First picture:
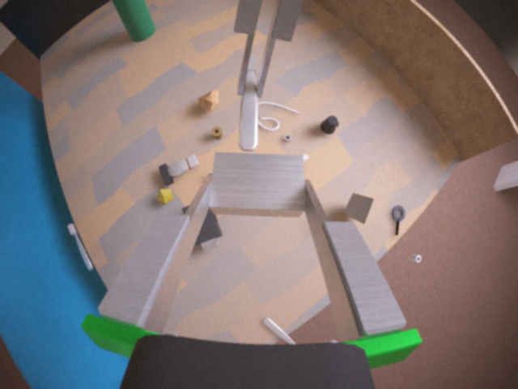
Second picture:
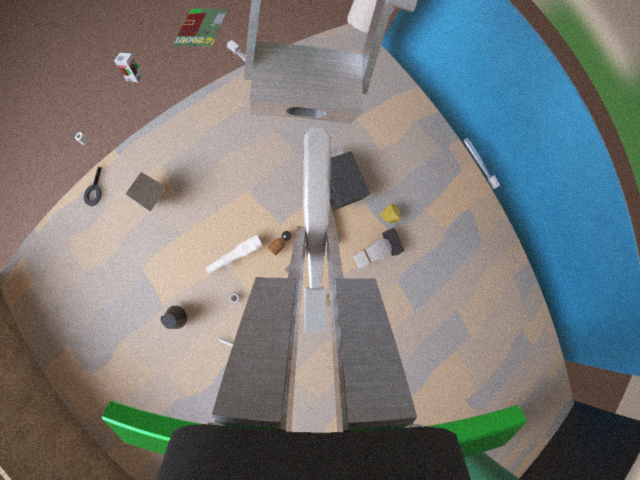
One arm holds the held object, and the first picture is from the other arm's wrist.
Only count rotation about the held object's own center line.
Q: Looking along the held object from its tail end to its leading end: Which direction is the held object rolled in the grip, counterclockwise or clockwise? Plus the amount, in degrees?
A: Clockwise, 10 deg

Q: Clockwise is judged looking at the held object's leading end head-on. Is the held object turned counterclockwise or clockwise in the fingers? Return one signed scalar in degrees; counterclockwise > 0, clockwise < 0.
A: 10
